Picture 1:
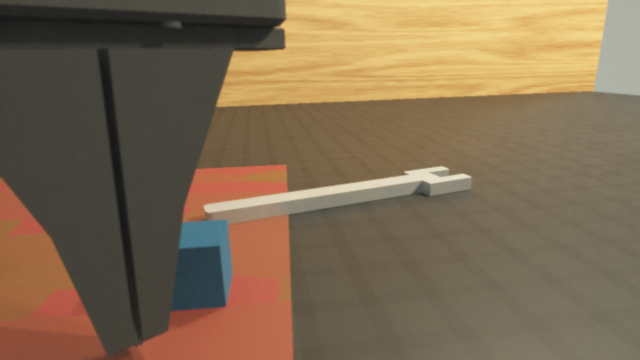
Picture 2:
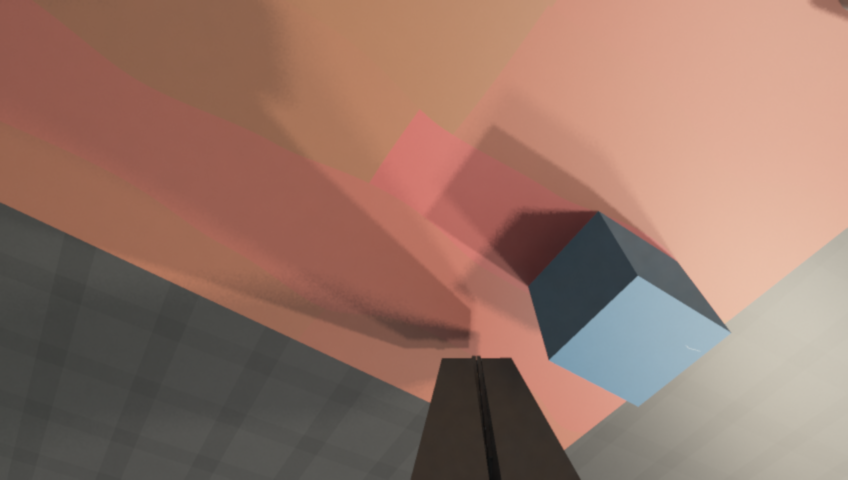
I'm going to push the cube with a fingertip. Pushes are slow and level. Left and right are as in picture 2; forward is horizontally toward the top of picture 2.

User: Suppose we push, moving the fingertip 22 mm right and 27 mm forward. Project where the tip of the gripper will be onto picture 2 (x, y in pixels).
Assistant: (590, 276)

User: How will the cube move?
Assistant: It slides, and turns clockwise by about 55° (seen from above).

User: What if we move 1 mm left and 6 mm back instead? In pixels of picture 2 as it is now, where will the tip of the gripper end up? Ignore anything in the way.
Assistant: (470, 391)

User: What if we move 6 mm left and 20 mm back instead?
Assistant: (446, 429)
